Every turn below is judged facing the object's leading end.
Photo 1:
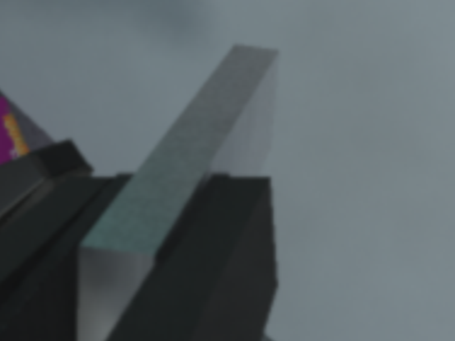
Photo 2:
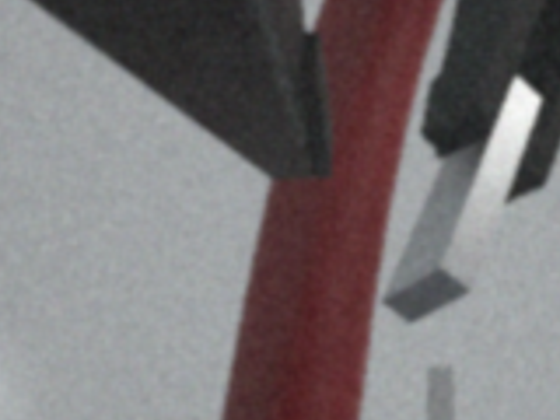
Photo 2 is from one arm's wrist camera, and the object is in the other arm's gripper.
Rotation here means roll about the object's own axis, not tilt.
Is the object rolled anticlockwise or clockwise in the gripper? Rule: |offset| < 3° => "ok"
Anticlockwise
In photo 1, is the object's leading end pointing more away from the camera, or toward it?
Away
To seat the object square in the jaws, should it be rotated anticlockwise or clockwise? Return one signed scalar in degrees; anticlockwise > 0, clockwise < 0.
-9
